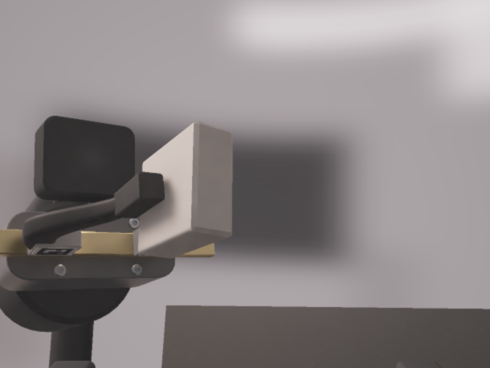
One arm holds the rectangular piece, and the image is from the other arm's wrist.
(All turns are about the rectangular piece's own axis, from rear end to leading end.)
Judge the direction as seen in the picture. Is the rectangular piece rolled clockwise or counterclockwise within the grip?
clockwise
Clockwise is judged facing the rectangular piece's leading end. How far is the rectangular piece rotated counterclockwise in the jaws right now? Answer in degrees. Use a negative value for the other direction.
-6
